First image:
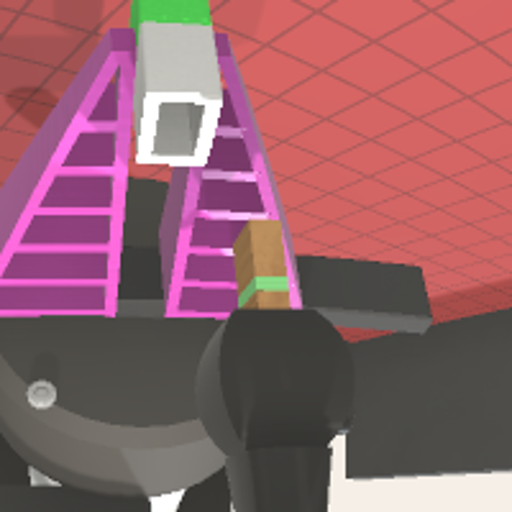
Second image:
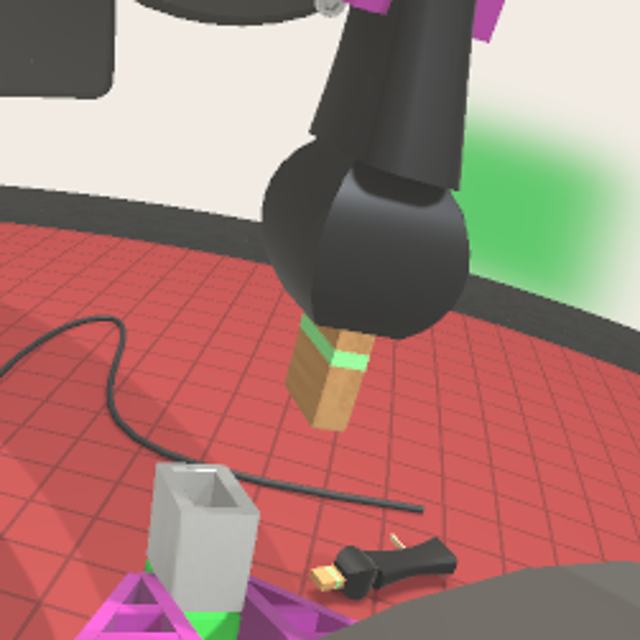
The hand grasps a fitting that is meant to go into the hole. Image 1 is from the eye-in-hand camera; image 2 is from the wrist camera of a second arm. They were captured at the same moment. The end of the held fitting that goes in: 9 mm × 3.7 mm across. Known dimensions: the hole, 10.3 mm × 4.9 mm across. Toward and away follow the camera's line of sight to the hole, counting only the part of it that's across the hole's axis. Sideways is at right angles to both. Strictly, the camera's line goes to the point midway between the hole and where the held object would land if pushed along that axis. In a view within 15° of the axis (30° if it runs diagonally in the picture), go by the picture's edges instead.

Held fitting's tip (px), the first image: [255, 232]
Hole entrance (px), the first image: [177, 130]
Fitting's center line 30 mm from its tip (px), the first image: [277, 485]
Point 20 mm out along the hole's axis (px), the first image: [189, 275]
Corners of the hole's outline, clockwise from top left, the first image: [161, 102], [205, 104], [192, 156], [152, 155]
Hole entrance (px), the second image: [205, 486]
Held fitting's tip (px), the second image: [313, 408]
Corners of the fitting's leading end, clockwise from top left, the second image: [285, 386], [314, 390], [342, 431], [311, 427]
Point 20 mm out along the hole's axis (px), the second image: [226, 305]
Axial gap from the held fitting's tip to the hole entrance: 0.0111 m
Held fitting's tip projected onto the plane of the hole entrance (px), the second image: [296, 507]
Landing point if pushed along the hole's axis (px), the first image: [246, 158]
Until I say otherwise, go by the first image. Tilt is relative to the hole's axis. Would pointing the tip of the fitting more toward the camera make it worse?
Yes
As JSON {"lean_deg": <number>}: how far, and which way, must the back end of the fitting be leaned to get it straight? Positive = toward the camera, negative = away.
{"lean_deg": 12}
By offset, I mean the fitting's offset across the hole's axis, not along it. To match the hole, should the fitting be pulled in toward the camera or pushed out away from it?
Pulled in
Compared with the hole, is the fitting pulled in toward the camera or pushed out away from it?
Pushed out
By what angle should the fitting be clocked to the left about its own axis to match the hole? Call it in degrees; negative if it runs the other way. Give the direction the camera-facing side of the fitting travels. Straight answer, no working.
0
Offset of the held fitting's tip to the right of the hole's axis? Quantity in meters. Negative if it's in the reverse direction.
+0.0078
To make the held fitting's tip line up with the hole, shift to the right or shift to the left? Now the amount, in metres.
Left, 0.0078 m
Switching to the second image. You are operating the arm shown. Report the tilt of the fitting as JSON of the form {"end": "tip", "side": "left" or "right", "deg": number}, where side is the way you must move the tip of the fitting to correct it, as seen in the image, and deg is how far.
{"end": "tip", "side": "right", "deg": 7}
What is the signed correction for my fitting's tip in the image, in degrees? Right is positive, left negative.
7°
